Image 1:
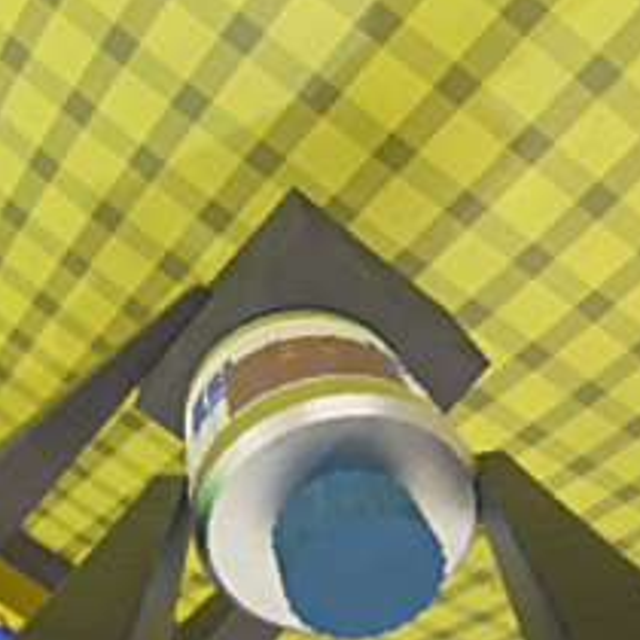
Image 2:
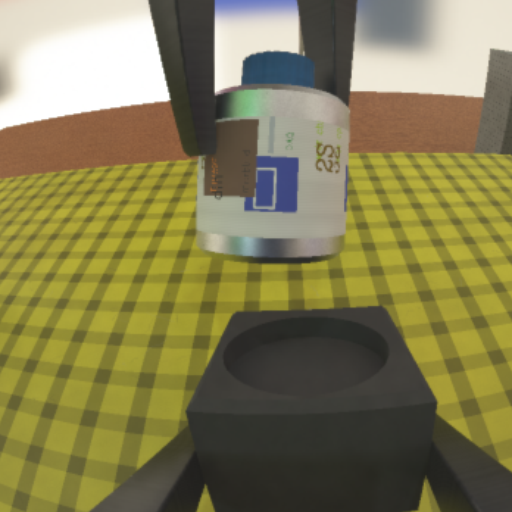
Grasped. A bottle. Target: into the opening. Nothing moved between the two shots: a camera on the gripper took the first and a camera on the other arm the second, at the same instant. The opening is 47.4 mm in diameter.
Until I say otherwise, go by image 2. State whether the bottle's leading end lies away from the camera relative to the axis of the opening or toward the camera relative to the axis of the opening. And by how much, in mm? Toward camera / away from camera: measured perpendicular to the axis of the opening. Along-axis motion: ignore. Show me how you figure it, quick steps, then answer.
Image 2: leading end at (270, 251), opening at (305, 348)
Image 1: leading end at (297, 411), opening at (303, 401)
Let g be the gap along the axis, d the offset away from image 2's camera, and s the offset to the right in image 2
s ≈ -8.4 mm
In image 2 it looks 27.4 mm out along the axis: 0.88 g + 0.47 d + 0.02 s = 27.4
In image 1 it looks 1.8 mm out along the axis: 0.42 g - 0.66 d + 0.62 s = 1.8
Solving: g = 27.6 mm, d = 7.0 mm
So: away, 7.0 mm

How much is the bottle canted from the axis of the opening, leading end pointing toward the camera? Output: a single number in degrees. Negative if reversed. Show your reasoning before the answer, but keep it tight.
If it were straight, the bottle would be seen about 77° from end-on
It's seen about 81° from end-on
Its back end leans 81 - 77 = 4° away from the camera, so its leading end points toward the camera
So: 4

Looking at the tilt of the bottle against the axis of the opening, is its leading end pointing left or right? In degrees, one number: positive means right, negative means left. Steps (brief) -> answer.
Leading end at (270, 251)
50 mm back along its center line: (277, 77)
If it were straight, that would be at (263, 73)
The difference has a component of 14.4 px right
At about 3.54 px/mm, that's 14.4 / 3.54 = 4.1 mm
Its back end leans asin(4.1 / 50) = 5° that way, so its leading end points left
So: -5
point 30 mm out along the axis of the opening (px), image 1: (313, 464)
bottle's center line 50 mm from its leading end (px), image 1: (359, 563)
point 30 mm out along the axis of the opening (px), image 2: (300, 246)
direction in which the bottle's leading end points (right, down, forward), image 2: [-0.04, 1.00, 0.06]
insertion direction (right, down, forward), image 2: [0.04, 0.99, 0.13]
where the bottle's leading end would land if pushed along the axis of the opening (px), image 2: (276, 339)
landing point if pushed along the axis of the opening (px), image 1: (290, 359)
